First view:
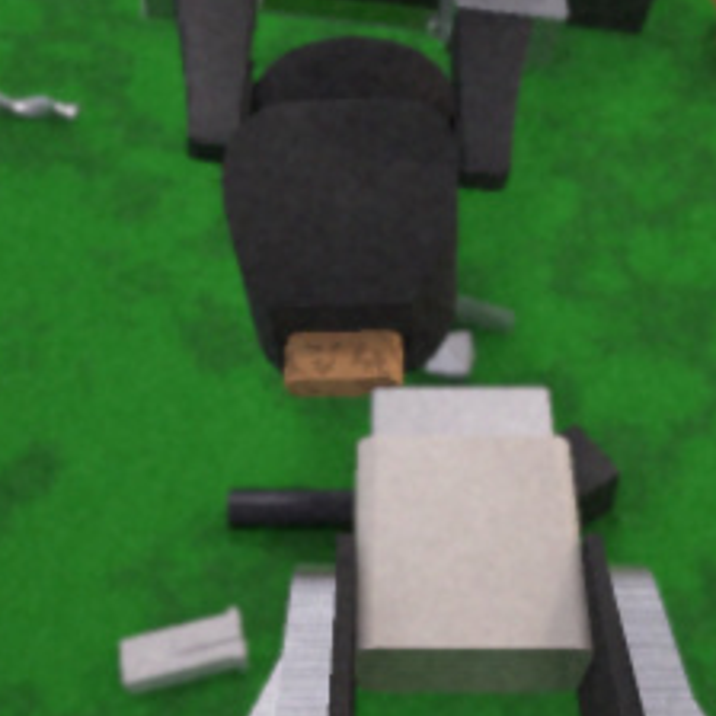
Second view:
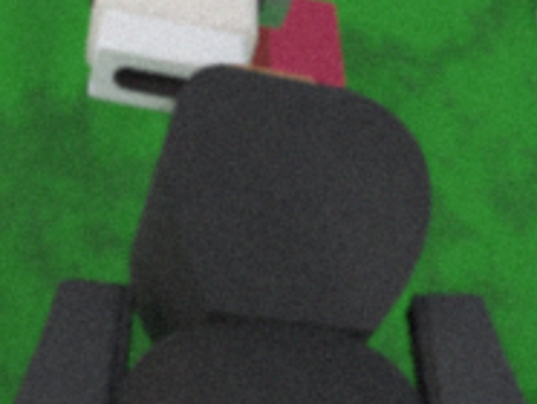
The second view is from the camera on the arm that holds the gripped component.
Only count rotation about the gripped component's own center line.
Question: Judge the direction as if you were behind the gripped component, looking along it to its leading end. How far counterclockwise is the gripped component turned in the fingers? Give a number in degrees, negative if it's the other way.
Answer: -11

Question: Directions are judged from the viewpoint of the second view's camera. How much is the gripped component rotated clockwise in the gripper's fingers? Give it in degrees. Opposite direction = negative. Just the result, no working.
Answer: 11

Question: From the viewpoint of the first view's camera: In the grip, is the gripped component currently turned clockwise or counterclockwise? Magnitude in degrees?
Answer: 11° counterclockwise

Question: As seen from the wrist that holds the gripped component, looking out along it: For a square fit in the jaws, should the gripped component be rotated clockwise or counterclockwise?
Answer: counterclockwise
